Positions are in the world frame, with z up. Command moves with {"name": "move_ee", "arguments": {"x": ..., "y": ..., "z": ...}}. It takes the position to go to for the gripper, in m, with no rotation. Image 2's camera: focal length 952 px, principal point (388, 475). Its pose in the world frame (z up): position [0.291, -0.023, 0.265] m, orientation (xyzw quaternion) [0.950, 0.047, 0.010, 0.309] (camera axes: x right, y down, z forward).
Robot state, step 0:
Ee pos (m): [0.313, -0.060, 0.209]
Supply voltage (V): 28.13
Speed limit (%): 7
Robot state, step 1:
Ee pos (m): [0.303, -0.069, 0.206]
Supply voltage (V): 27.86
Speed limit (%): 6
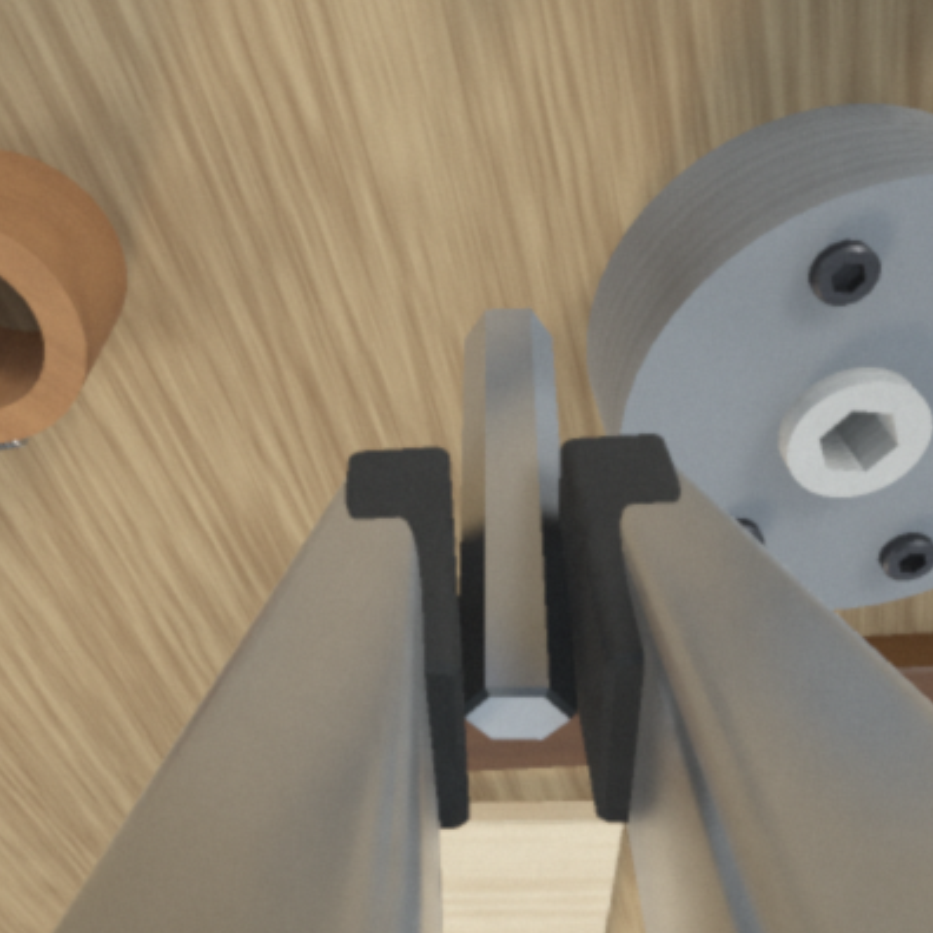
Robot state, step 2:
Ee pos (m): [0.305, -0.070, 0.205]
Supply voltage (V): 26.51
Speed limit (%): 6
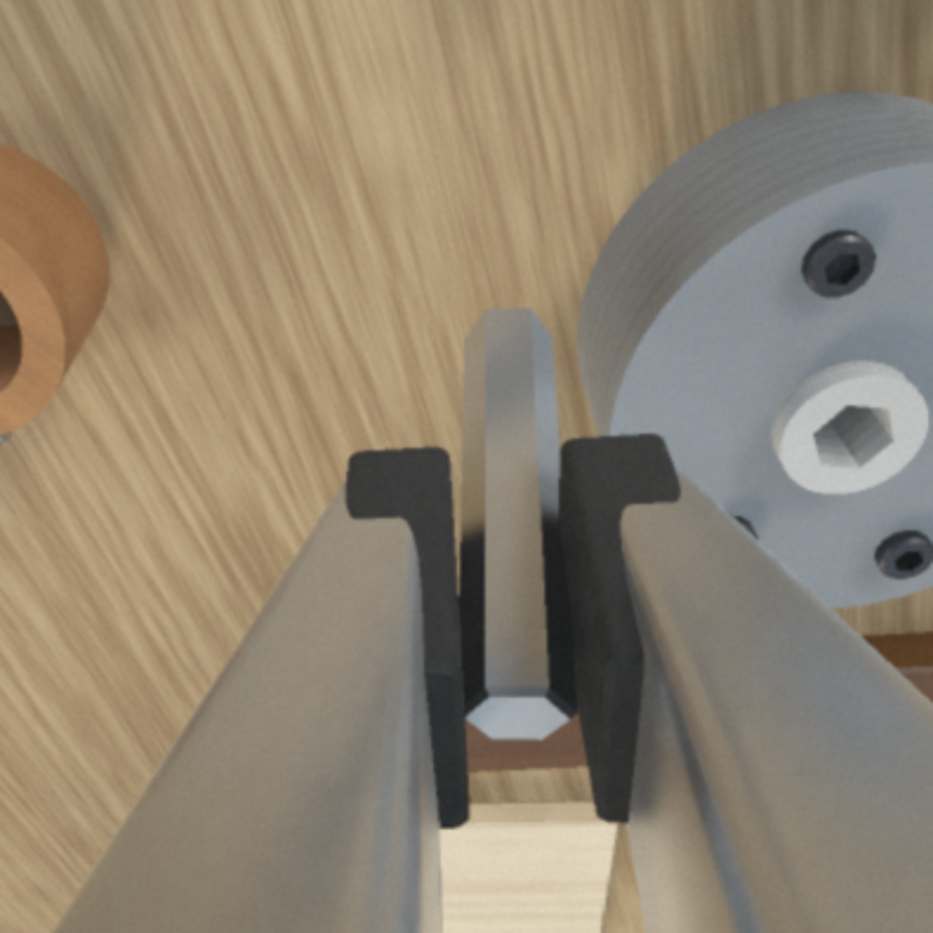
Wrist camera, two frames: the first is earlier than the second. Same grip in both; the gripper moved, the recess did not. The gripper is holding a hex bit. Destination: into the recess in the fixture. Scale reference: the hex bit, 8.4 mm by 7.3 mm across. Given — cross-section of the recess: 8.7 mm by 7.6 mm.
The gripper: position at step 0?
[0.313, -0.060, 0.209]
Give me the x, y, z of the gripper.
[0.305, -0.070, 0.205]
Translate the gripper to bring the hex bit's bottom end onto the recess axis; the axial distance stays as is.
{"name": "move_ee", "arguments": {"x": 0.343, "y": -0.079, "z": 0.205}}
